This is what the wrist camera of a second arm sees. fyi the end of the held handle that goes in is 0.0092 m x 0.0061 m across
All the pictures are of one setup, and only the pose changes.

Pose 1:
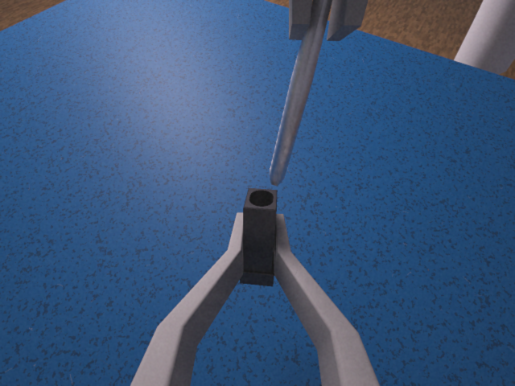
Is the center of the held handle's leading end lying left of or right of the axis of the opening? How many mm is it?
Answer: 5.2 mm right
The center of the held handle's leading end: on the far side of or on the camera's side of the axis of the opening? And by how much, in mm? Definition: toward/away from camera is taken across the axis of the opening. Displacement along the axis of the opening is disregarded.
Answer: 0.8 mm to the camera's side
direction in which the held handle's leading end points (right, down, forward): [-0.16, 0.76, 0.64]

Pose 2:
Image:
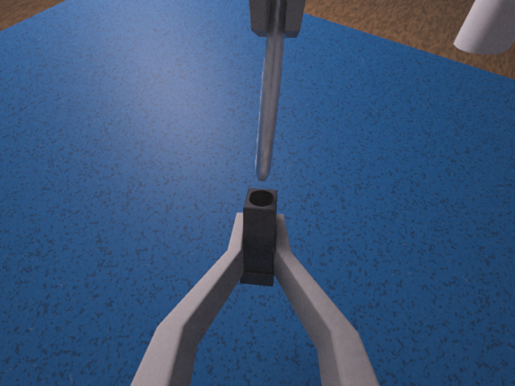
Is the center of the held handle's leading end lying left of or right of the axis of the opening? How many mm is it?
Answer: 0.2 mm left
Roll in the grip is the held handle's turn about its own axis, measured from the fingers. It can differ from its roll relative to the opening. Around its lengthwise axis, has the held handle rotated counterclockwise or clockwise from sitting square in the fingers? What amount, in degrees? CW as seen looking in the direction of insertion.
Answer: 9 deg counterclockwise
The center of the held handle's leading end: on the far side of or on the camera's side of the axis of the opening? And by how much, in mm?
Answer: 2.3 mm to the far side
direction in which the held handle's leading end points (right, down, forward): [-0.07, 0.85, 0.52]

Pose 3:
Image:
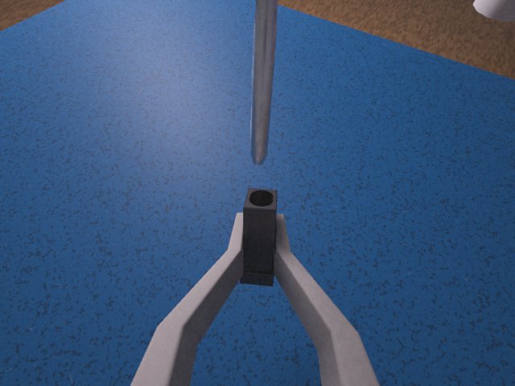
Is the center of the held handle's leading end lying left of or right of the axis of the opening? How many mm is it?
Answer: 1.9 mm left
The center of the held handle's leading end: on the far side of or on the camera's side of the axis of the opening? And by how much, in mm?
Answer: 3.9 mm to the camera's side
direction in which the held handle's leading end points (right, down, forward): [-0.05, 0.84, 0.54]

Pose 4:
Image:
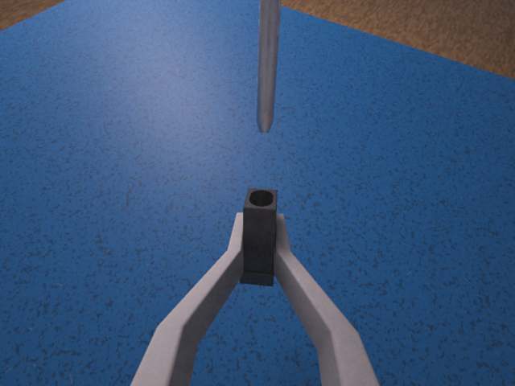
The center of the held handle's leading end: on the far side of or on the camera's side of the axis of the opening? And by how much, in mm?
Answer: 1.9 mm to the far side
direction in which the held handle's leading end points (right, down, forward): [-0.03, 0.86, 0.51]

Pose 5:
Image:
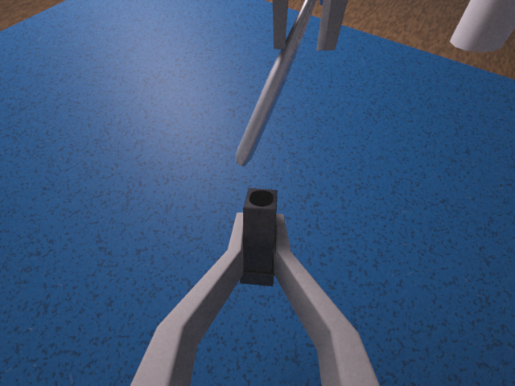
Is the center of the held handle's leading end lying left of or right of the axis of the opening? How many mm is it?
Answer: 9.3 mm left
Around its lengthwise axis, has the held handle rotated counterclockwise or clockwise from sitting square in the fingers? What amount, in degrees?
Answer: 13 deg clockwise
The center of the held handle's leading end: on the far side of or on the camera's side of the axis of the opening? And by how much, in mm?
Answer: 7.8 mm to the far side
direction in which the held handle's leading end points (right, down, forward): [-0.41, 0.90, 0.17]

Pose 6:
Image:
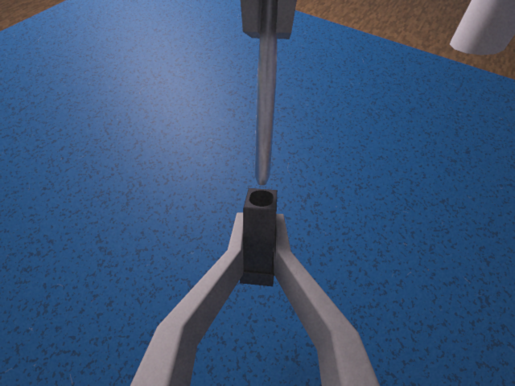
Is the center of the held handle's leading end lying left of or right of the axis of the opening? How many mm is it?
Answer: 0.0 mm
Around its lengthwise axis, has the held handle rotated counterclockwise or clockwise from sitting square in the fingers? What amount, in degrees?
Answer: 0 deg
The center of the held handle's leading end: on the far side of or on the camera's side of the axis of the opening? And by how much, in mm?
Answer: 0.0 mm
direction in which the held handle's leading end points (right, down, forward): [-0.03, 0.86, 0.51]

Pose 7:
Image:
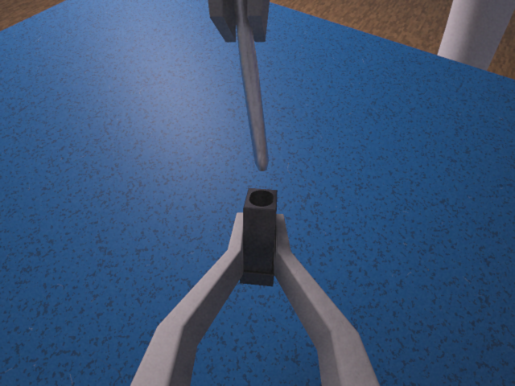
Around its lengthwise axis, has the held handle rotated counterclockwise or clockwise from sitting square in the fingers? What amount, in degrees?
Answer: 5 deg counterclockwise
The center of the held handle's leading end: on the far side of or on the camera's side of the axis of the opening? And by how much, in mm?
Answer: 8.1 mm to the far side
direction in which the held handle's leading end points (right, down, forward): [0.13, 0.86, 0.49]

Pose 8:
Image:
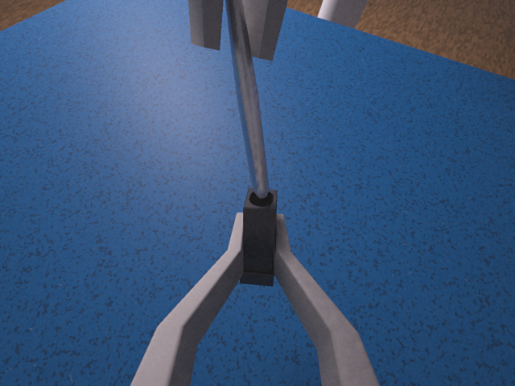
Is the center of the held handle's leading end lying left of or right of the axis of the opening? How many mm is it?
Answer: 0.1 mm left
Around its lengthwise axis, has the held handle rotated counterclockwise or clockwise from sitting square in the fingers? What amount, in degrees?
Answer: 1 deg clockwise
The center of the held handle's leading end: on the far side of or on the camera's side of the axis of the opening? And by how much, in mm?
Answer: 2.9 mm to the camera's side
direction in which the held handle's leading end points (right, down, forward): [0.13, 0.86, 0.50]
